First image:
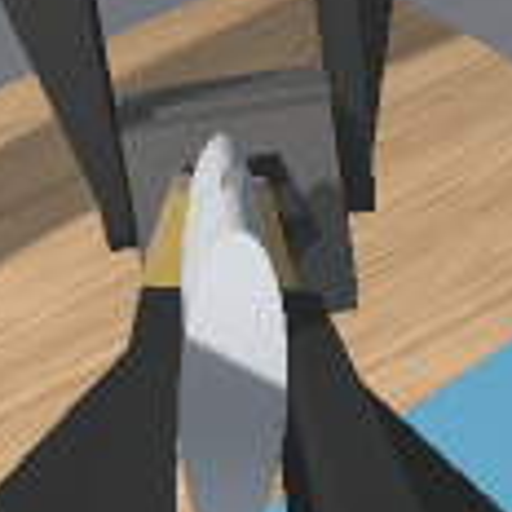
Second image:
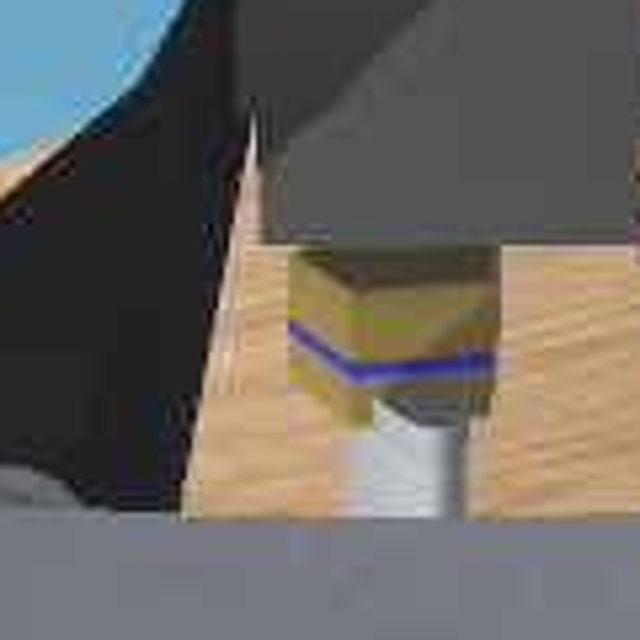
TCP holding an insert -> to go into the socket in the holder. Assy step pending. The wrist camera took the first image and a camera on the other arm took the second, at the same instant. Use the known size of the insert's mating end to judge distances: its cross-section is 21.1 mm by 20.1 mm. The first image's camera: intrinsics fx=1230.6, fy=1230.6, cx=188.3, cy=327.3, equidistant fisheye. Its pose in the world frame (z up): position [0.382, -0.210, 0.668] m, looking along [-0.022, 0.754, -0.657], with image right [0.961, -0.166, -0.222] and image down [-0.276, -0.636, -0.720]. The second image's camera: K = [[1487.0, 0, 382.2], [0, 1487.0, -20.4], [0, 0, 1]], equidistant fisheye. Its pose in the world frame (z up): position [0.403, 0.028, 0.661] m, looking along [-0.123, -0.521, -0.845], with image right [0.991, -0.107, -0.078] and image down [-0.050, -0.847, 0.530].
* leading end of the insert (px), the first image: [218, 234]
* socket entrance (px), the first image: [241, 223]
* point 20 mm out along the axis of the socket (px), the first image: [247, 257]
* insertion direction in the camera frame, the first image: [0.00, -0.31, 0.95]
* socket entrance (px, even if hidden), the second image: [442, 190]
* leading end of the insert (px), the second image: [402, 256]
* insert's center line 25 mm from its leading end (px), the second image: [402, 490]
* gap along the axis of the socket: 6.3 mm
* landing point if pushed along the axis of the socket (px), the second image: [402, 192]
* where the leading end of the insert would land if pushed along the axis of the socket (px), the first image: [217, 224]
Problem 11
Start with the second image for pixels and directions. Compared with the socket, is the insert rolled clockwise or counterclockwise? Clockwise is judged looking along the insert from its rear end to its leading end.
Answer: clockwise
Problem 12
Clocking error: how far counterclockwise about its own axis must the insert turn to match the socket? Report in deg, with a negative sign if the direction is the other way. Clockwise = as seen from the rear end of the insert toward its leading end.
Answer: 11
